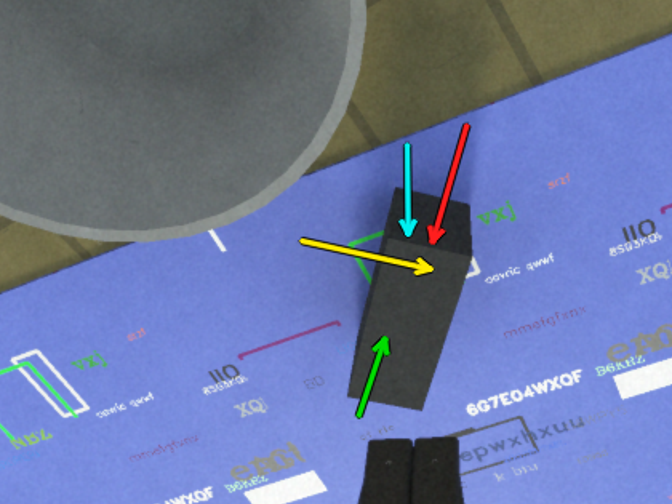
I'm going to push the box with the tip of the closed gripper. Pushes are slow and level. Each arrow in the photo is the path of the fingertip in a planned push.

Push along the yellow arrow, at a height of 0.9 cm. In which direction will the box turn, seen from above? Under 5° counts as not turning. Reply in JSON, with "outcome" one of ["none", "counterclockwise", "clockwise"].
{"outcome": "clockwise"}
